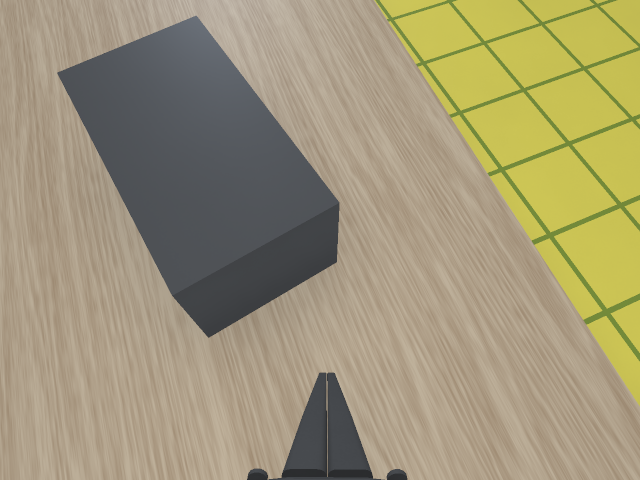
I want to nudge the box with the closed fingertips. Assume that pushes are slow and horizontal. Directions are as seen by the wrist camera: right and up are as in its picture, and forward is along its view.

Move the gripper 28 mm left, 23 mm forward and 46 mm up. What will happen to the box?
It slides along with almost no turn.

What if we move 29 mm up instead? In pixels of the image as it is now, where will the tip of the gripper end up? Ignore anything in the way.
(326, 299)

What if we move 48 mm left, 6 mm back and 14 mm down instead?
(191, 423)

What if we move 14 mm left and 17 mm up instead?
(289, 331)

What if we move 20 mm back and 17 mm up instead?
(327, 344)

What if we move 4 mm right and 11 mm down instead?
(336, 409)

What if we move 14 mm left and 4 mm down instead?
(289, 388)
